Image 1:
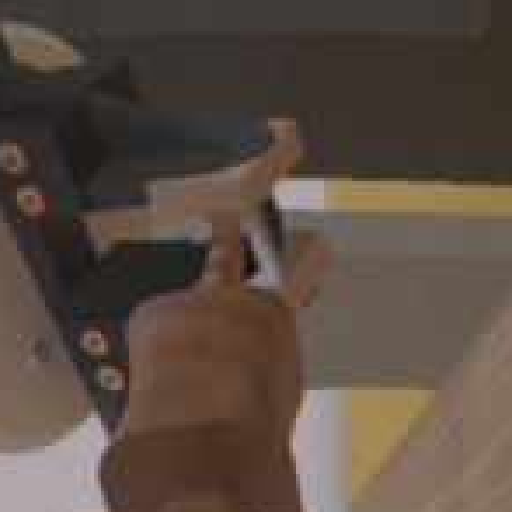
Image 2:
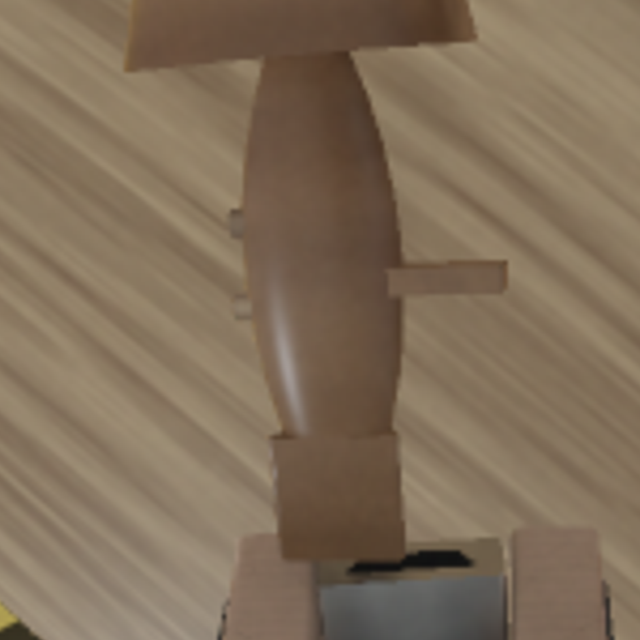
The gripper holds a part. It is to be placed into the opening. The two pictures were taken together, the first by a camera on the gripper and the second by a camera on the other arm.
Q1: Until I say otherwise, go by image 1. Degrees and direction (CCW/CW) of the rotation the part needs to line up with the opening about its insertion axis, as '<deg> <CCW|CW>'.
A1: 10 CCW
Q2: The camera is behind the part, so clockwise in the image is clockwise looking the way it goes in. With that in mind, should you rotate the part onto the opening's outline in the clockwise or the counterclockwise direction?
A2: Rotate it in the counterclockwise direction.
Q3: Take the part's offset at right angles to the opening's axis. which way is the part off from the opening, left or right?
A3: left
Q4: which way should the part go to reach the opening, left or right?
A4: right
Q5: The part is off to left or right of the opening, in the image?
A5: Left
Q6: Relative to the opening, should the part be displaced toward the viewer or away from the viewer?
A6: Away from the viewer
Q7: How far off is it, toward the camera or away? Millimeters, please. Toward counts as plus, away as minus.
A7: +4.0 mm
